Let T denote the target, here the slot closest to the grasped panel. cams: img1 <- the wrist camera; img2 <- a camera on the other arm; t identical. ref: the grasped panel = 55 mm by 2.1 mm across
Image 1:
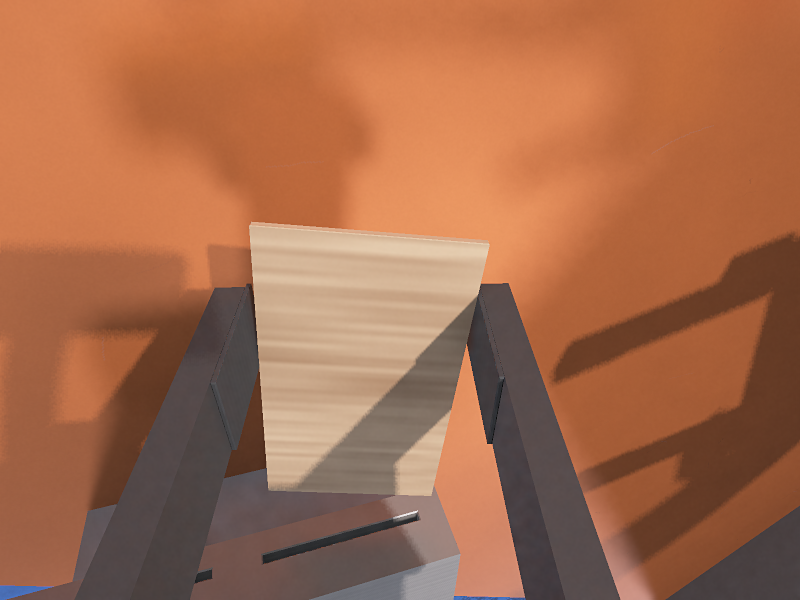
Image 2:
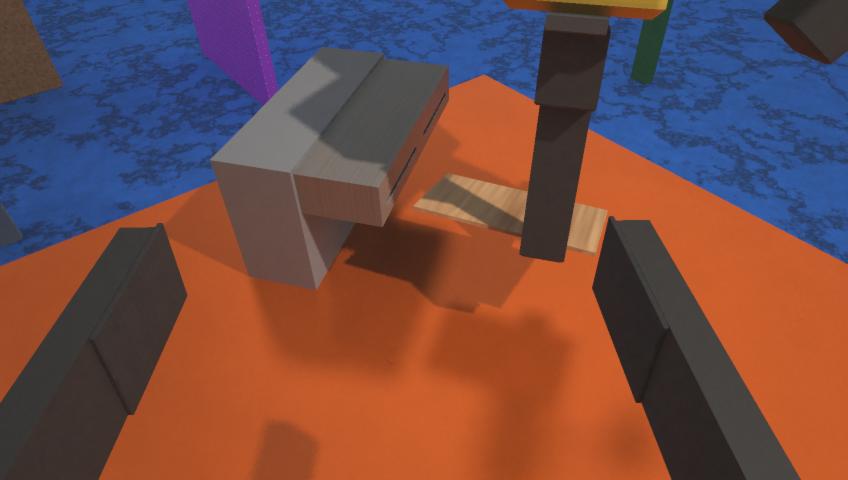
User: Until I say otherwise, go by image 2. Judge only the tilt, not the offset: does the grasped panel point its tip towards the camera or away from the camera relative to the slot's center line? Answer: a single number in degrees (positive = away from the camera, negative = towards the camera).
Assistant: +4
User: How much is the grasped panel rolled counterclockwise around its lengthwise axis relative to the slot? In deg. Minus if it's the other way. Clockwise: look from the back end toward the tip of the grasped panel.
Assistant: -15
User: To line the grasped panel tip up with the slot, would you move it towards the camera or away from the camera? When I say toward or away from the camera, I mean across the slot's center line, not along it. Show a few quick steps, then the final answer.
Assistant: Image 2: tip at [430, 190], slot at [402, 173]
Image 1: tip at [351, 490], slot at [343, 536]
Let g be the gap along the axis, d the offset away from image 2's camera, and s the offset downward in image 2
s ≈ 6.9 mm
In image 2 it looks 17.7 mm out along the axis: 0.96 g + 0.28 d = 17.7
In image 1 it looks 4.6 mm across the axis (right is positive): -0.83 d + 0.55 s = 4.6
Solving: g = 18.7 mm, d = -1.0 mm
=> Away
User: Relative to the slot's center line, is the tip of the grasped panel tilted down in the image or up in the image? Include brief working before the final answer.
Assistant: Tip at [430, 190]
50 mm back along its center line: [514, 210]
If it were straight, that would be at [516, 203]
The difference has a component of 7.1 px down in the image
At about 1.79 px/mm, that's 7.1 / 1.79 = 4.0 mm
Its back end leans asin(4.0 / 50) = 5° that way, so its tip points up in the image
=> Up
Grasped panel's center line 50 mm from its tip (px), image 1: [359, 384]
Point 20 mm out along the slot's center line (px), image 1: [339, 505]
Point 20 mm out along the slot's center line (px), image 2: [435, 178]
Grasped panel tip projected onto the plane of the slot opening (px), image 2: [400, 185]
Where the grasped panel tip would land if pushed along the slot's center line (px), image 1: [353, 520]
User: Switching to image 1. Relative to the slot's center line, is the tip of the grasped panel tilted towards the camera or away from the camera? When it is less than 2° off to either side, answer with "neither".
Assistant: neither
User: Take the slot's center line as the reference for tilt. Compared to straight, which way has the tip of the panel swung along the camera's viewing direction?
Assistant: Toward the camera
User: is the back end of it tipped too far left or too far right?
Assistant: right
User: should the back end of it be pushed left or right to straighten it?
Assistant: left
